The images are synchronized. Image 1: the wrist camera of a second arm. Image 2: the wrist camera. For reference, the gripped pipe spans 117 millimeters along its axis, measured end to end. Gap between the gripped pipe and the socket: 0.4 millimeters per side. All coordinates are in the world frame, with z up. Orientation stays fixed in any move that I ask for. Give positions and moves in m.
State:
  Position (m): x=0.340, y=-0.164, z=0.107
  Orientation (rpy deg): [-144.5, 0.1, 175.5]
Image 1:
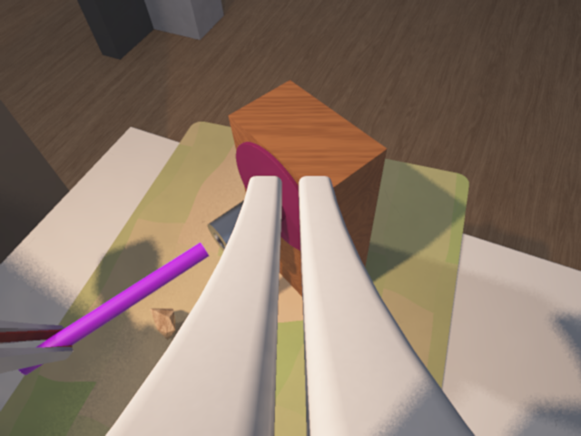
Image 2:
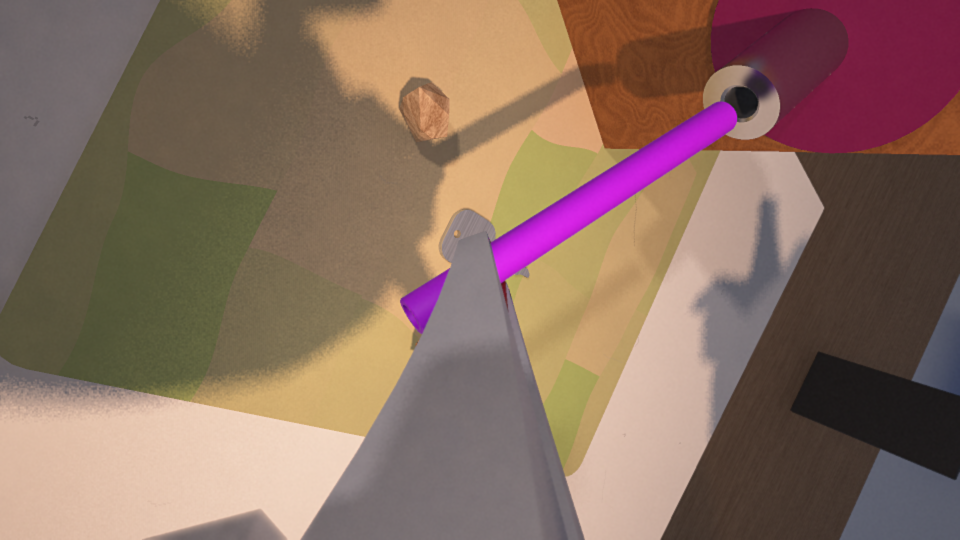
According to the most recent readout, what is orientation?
[-144.5, 0.1, 175.5]

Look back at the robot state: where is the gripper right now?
x=0.340, y=-0.164, z=0.107
